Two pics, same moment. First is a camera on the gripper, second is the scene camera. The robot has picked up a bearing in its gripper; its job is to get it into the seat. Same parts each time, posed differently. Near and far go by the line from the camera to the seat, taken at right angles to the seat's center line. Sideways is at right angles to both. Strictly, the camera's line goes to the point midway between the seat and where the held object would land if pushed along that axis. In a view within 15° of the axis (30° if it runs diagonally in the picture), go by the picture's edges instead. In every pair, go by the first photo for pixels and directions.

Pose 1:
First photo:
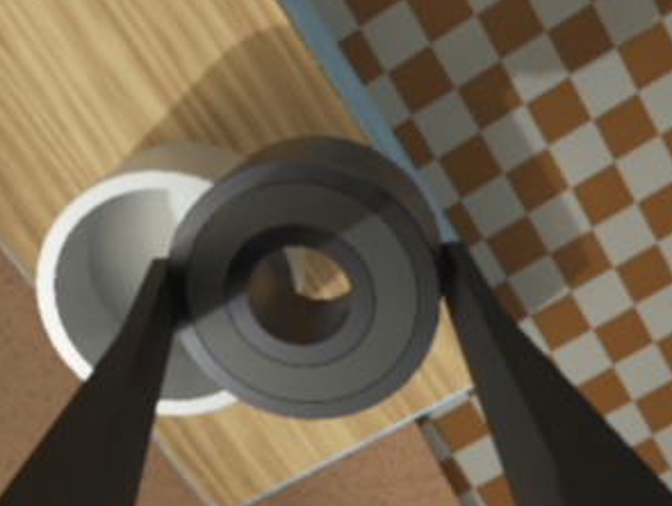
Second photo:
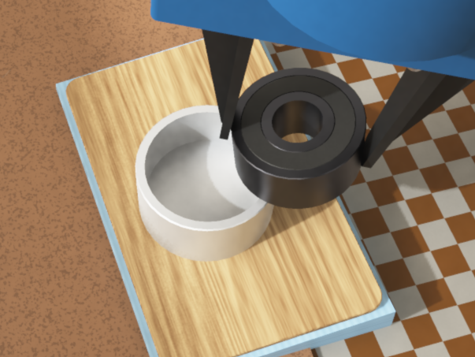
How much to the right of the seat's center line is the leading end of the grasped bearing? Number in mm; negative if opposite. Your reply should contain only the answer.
23.7

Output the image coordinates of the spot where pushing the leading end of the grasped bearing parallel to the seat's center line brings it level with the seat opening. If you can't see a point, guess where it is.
(319, 251)

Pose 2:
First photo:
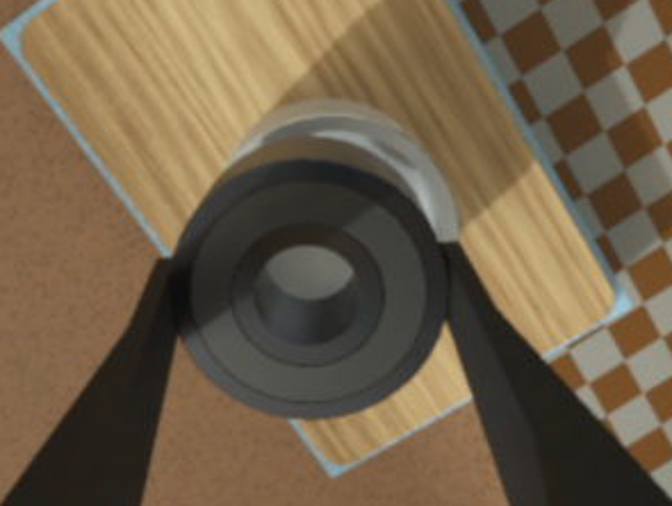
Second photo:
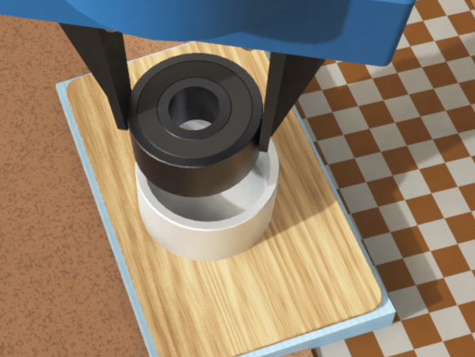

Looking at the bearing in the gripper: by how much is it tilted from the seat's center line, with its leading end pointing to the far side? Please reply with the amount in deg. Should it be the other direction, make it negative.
0.0

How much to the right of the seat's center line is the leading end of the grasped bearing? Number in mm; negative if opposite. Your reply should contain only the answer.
-4.2

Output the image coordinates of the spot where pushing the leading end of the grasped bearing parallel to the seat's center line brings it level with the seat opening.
(309, 236)

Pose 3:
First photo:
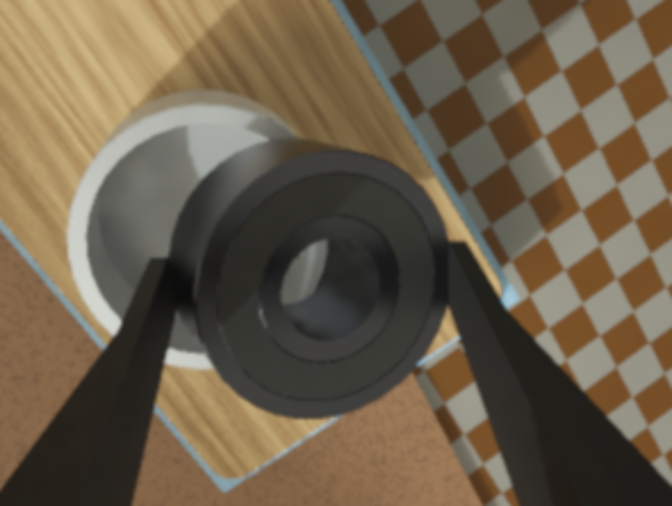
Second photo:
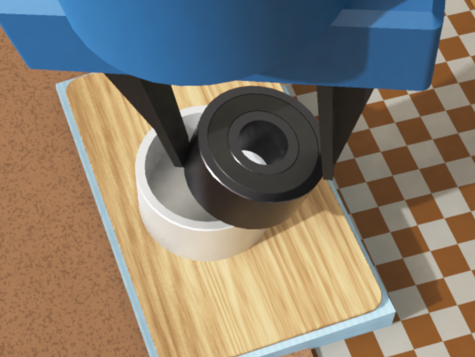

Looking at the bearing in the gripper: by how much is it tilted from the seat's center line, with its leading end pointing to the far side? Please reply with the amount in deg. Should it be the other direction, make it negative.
0.1

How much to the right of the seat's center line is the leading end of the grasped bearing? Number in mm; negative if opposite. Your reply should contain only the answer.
13.3

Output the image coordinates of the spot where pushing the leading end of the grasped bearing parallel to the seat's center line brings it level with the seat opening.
(284, 251)

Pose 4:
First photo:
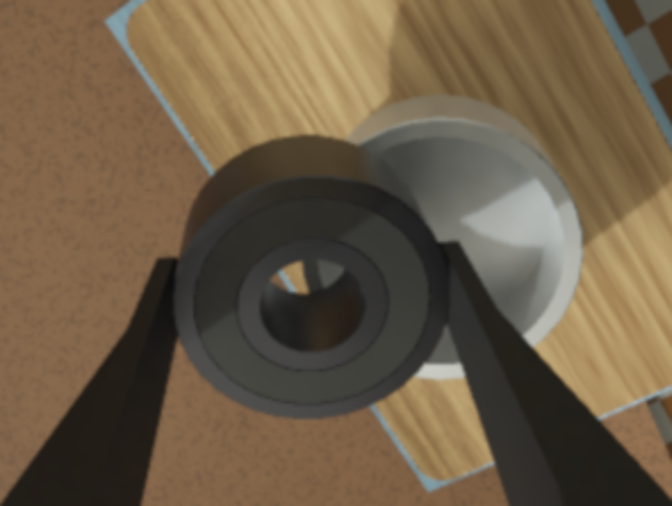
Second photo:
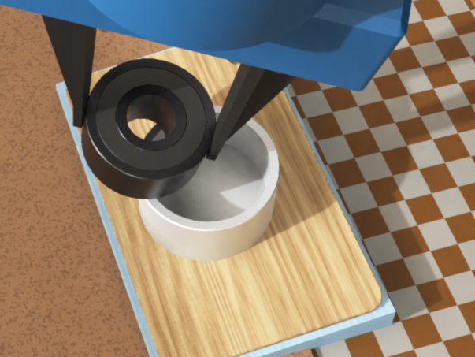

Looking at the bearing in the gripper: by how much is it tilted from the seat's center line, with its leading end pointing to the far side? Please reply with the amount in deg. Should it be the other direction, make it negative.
-3.4

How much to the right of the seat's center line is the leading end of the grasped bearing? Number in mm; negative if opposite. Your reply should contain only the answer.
-23.9

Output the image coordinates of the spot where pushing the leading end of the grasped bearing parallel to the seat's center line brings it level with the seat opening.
(308, 242)

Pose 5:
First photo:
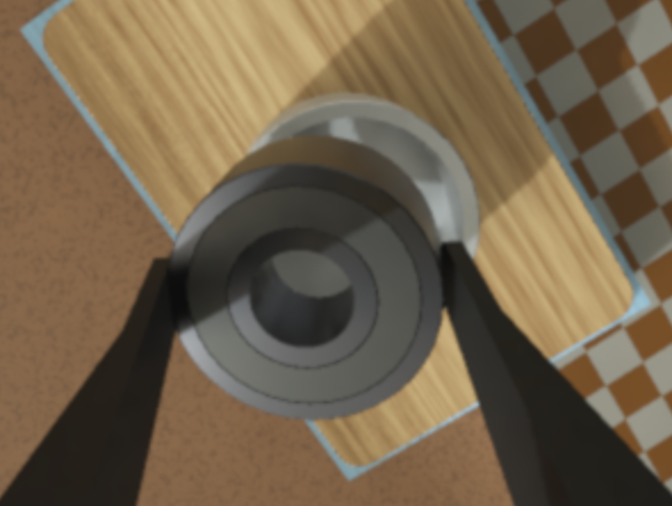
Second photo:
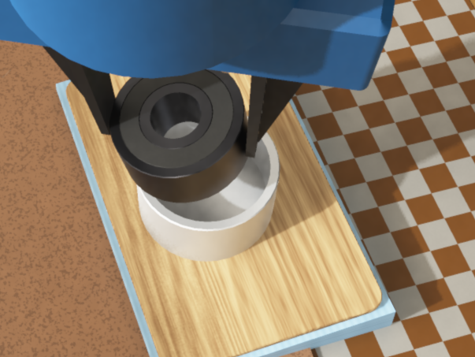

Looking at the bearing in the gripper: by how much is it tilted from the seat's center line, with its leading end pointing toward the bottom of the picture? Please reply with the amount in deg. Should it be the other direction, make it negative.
-5.8

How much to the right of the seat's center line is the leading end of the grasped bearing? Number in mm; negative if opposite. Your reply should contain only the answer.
-7.4

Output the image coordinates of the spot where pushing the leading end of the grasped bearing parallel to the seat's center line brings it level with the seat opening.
(315, 236)
